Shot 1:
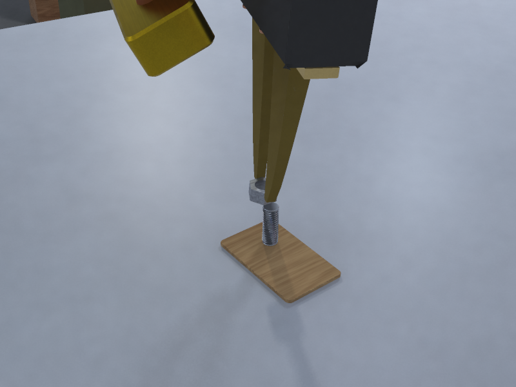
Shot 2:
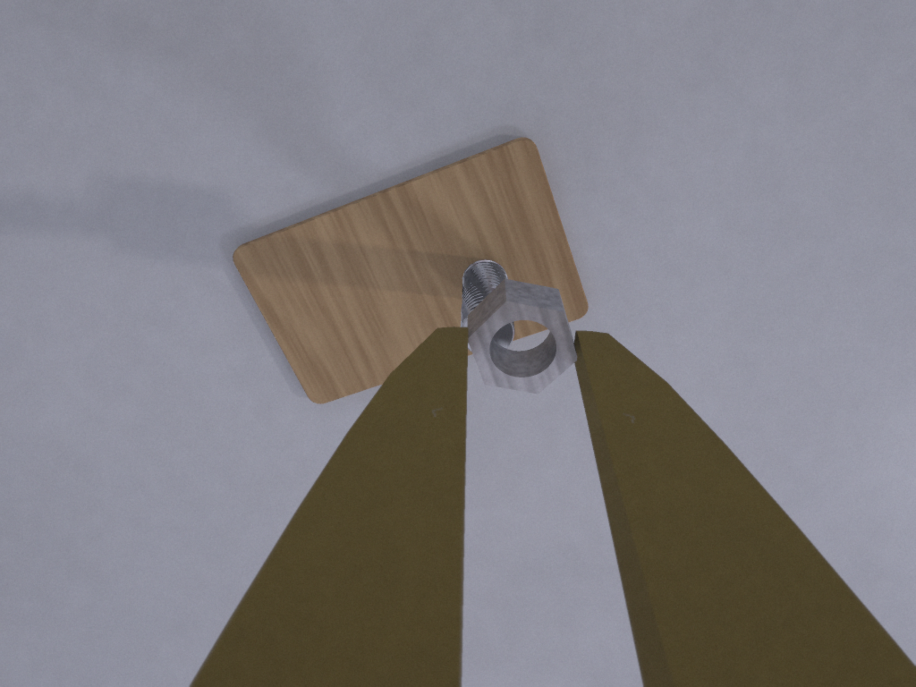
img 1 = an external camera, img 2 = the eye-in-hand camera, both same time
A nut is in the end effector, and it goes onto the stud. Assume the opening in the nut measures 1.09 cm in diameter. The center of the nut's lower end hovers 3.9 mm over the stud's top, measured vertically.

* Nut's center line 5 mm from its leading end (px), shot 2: (521, 338)
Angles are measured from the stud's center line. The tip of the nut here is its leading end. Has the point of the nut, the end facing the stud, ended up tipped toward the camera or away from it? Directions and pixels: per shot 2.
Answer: Toward the camera
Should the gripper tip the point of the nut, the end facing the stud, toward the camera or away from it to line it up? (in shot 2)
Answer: Away from it
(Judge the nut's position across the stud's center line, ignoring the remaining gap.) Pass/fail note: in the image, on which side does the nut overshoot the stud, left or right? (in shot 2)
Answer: Right
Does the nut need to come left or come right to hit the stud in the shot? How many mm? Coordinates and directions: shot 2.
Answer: Left, 5.8 mm
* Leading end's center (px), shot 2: (520, 324)
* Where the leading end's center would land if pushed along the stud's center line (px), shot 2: (518, 314)
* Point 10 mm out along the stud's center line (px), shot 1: (271, 192)
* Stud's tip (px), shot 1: (270, 206)
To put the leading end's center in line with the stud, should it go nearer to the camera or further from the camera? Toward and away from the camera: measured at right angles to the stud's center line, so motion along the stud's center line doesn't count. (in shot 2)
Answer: Further
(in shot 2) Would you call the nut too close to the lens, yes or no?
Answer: Yes
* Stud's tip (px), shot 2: (487, 333)
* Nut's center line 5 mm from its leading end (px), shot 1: (263, 190)
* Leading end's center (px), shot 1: (262, 196)
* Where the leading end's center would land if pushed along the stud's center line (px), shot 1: (262, 202)
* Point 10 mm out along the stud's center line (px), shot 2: (489, 359)
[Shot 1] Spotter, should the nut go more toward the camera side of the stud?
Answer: Yes
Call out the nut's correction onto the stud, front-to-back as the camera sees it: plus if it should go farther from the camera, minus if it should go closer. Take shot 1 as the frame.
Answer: -4.0 mm
